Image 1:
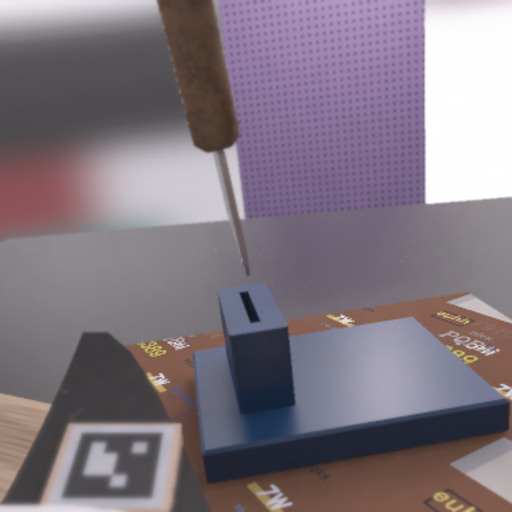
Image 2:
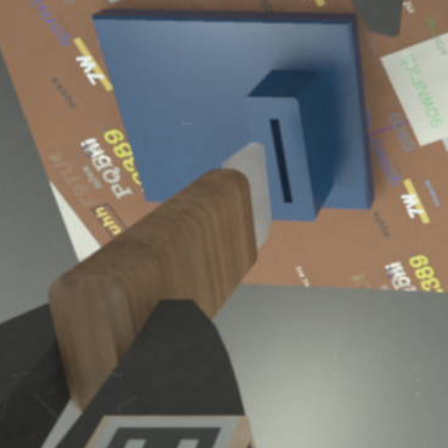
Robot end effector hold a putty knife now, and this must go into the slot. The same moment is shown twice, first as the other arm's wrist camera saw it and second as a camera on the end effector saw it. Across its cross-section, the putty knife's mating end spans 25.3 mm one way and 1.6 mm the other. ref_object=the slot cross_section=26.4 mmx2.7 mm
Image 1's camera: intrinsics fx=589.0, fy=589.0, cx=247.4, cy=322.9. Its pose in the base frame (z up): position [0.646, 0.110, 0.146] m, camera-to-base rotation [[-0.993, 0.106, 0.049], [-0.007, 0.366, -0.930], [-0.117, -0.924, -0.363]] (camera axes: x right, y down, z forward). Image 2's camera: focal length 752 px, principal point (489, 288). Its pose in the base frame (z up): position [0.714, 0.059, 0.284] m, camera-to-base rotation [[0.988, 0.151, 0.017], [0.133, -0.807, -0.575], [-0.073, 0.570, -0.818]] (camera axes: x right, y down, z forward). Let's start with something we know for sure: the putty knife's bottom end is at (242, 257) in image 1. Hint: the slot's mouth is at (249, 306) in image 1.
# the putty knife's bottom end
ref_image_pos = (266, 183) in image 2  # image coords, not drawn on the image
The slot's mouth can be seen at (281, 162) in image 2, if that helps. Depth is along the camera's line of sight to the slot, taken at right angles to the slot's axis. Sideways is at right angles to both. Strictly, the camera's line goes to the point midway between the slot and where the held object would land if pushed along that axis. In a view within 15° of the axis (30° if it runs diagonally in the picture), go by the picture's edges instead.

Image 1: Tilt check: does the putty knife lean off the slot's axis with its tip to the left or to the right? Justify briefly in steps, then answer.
Tip at (242, 257)
50 mm back along its center line: (197, 61)
If it were straight, that would be at (216, 54)
The difference has a component of 19.4 px to the left
At about 4.37 px/mm, that's 19.4 / 4.37 = 4.4 mm
Its tail end leans asin(4.4 / 50) = 5° that way, so its tip points to the right
So: Right

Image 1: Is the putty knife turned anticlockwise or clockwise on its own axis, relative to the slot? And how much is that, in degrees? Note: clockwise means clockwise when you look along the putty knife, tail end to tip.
0 deg

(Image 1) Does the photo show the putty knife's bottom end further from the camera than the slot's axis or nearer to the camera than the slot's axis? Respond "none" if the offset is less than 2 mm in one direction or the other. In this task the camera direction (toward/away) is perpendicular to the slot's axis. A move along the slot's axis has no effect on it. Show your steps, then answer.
Image 1: tip at (242, 257), slot at (249, 306)
Image 2: tip at (266, 183), slot at (281, 162)
Let g be the gap along the axis, d the offset away from image 1's camera, and s the offset to the right in image 1
s ≈ -0.2 mm
In image 1 it looks 13.2 mm out along the axis: 0.94 g + 0.34 d = 13.2
In image 2 it looks 0.0 mm across the axis (right is positive): 0.55 d - 0.83 s = 0.0
Solving: g = 14.2 mm, d = -0.3 mm
So: none

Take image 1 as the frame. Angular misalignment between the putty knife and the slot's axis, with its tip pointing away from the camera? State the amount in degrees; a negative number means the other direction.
14
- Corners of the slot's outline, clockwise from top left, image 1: (238, 292), (247, 291), (260, 321), (250, 323)
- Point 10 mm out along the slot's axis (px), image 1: (244, 271)
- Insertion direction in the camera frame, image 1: [0.12, 0.92, 0.36]
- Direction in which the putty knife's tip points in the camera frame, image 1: [0.19, 0.80, 0.57]
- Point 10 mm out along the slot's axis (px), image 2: (270, 178)
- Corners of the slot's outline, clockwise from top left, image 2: (269, 118), (278, 119), (293, 203), (284, 202)
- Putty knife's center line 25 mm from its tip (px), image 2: (241, 208)
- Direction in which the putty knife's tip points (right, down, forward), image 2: [-0.04, -0.37, 0.93]
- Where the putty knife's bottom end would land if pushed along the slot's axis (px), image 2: (282, 161)
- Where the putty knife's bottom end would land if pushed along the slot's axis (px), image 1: (248, 306)
